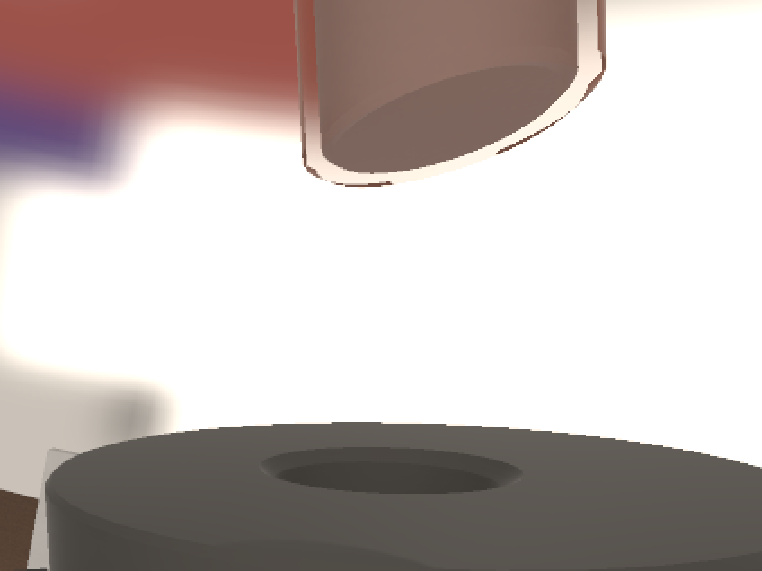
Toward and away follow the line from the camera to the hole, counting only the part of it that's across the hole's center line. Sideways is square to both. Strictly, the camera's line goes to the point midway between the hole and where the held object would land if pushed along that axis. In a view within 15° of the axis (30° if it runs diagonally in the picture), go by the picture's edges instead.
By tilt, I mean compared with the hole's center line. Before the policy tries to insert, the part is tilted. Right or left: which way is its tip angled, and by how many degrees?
Right, 7.5 degrees
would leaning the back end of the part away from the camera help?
no
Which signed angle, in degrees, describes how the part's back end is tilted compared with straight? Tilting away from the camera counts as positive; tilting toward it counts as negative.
+9.6°
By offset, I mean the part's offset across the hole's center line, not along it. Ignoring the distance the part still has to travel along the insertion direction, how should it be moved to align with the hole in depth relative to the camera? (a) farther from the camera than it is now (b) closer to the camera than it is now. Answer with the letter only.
a
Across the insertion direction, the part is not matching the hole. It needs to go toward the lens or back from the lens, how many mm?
Back from the lens, 9 mm.
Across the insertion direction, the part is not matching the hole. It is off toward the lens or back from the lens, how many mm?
Toward the lens, 9 mm.
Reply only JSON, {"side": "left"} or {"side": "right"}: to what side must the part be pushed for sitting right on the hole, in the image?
{"side": "left"}
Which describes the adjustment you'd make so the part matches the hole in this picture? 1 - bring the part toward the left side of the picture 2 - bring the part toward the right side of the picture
1
